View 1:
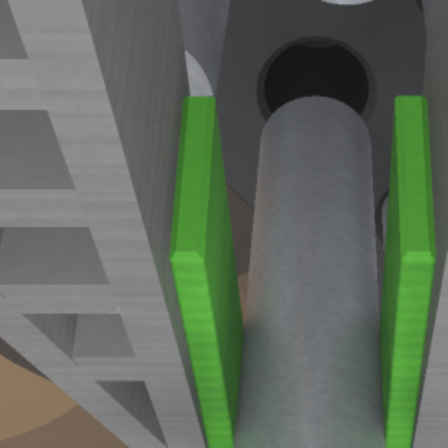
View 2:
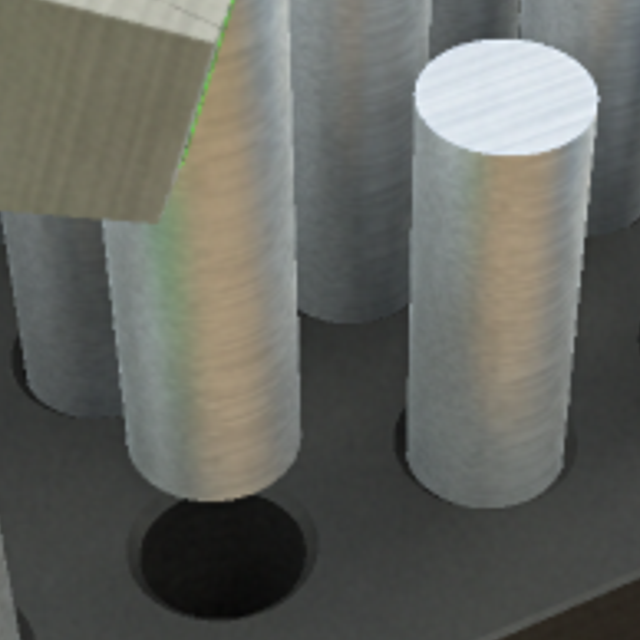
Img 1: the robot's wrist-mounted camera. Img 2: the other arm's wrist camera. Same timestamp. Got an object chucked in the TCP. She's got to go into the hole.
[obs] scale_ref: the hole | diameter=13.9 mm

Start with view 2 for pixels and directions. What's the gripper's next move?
It's lined up and straight, so push it straight in.
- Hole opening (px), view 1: x=316, y=94
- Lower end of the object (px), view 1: x=315, y=147
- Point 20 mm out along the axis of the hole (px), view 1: x=315, y=176
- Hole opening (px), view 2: x=222, y=545
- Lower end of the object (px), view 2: x=214, y=435
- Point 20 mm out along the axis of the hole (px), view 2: x=210, y=378
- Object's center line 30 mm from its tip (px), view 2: x=193, y=141
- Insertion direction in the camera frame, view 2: [-0.01, 0.67, 0.74]
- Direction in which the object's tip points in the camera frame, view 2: [-0.01, 0.67, 0.74]
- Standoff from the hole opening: 13.5 mm
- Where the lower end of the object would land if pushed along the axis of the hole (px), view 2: x=222, y=545
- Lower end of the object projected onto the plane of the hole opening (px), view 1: x=316, y=93
